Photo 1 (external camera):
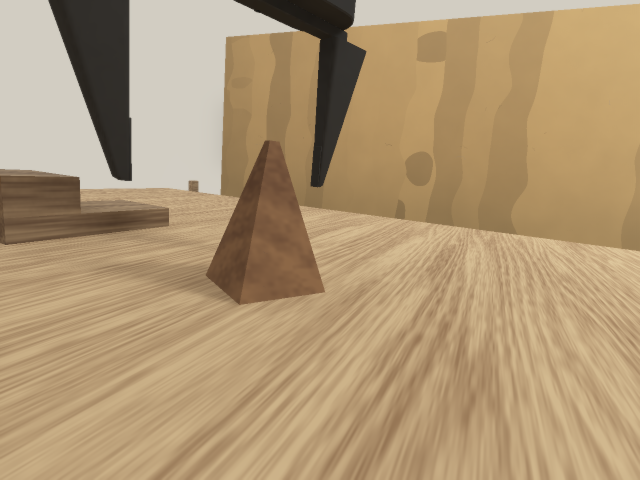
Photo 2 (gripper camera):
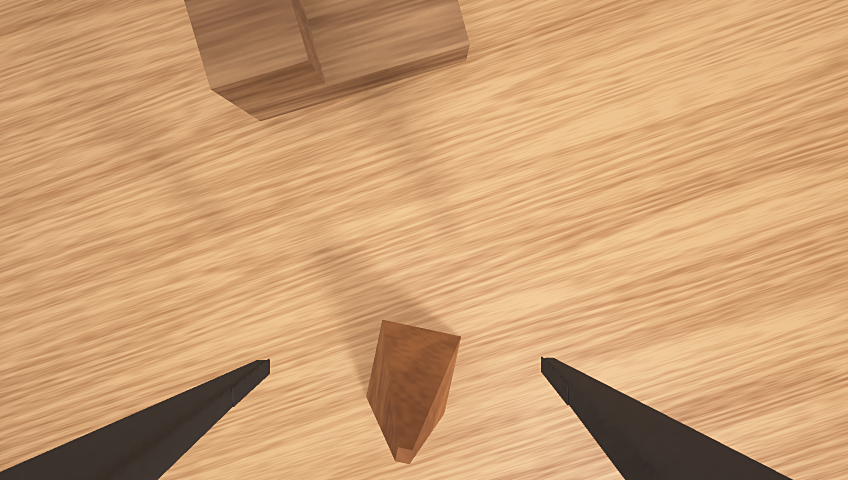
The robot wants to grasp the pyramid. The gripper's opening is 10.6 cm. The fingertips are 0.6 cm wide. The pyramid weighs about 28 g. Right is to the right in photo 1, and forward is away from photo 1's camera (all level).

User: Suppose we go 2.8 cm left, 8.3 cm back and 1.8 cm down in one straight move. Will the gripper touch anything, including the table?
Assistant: Yes
